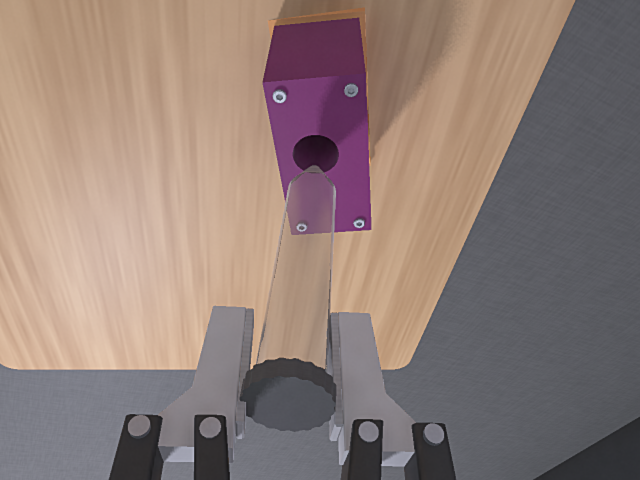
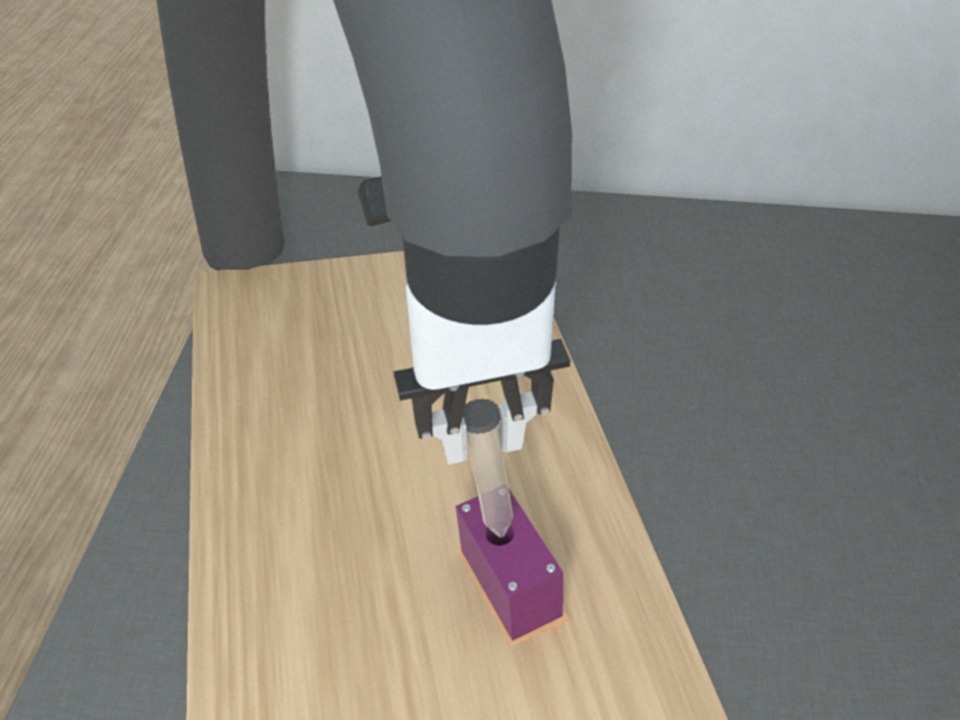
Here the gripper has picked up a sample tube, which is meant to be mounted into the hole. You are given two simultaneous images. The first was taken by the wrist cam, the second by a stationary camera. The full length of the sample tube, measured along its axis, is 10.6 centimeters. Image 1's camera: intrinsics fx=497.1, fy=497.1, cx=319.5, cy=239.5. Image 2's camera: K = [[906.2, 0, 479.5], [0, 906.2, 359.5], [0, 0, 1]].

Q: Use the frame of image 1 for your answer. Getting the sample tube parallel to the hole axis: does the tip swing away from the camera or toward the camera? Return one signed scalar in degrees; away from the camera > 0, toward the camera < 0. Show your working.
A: If it were straight, the sample tube would be seen about 36° from end-on
It's seen about 31° from end-on
Its rear end leans 36 - 31 = 5° toward the camera, so its tip points away from the camera
So: -5
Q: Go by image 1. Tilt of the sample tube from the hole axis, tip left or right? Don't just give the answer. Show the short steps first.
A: Tip at (314, 170)
50 mm back along its center line: (305, 250)
If it were straight, that would be at (311, 260)
The difference has a component of 6.2 px left
At about 3.09 px/mm, that's 6.2 / 3.09 = 2.0 mm
Its rear end leans asin(2.0 / 50) = 2° that way, so its tip points right
So: Right
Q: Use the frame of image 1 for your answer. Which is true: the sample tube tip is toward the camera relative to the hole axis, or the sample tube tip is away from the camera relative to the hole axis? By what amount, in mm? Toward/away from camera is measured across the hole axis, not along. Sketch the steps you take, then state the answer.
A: Image 1: tip at (314, 170), hole at (315, 154)
Image 2: tip at (501, 534), hole at (499, 533)
Let g be the gap along the axis, d the offset away from image 1's camera, and s the offset to the right in image 1
s ≈ -0.3 mm
In image 1 it looks 6.0 mm out along the axis: 0.56 g + 0.83 d = 6.0
In image 2 it looks -0.6 mm out along the axis: 0.56 g - 0.8 d + 0.22 s = -0.6
Solving: g = 4.8 mm, d = 4.0 mm
So: Away, 4.0 mm
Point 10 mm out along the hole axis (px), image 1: (315, 169)
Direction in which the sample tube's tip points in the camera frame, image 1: [0.05, -0.63, 0.78]
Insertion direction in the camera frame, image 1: [0.01, -0.69, 0.72]
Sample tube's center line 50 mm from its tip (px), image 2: (491, 480)
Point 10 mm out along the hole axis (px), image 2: (499, 524)
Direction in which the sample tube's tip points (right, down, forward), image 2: [0.13, 0.75, 0.65]
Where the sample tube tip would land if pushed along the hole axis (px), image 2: (501, 538)
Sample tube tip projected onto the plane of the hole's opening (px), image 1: (314, 163)
